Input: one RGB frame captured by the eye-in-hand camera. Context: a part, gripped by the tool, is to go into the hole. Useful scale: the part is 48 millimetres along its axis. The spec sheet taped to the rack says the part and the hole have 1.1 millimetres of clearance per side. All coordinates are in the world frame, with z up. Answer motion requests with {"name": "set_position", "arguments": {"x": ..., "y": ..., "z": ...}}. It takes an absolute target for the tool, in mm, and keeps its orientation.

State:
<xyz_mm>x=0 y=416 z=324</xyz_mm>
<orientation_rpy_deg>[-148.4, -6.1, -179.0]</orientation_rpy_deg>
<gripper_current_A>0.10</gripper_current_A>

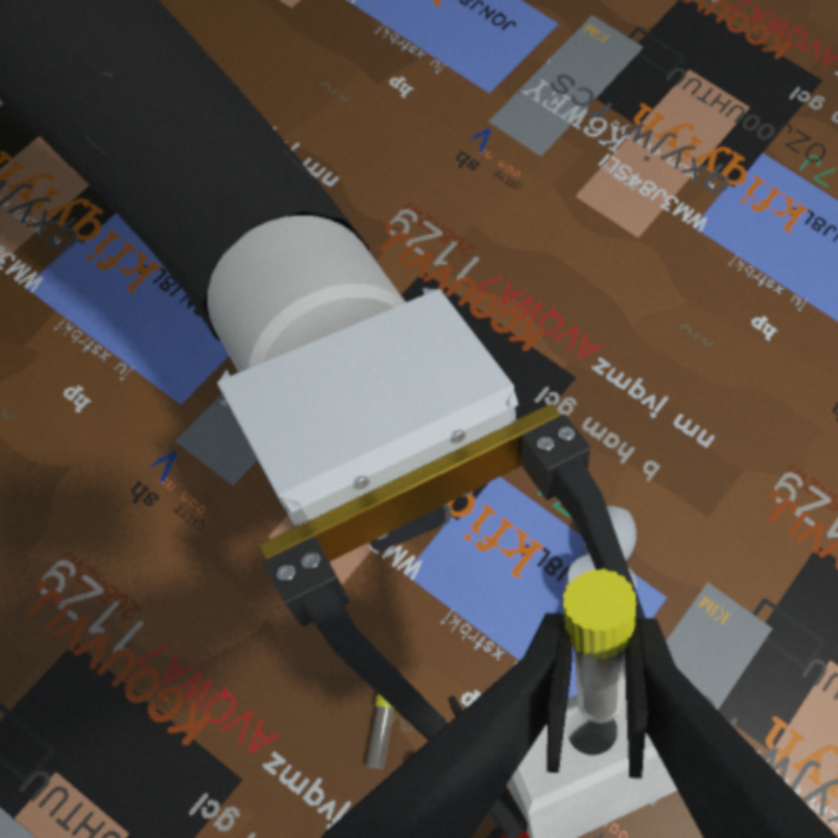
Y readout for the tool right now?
416
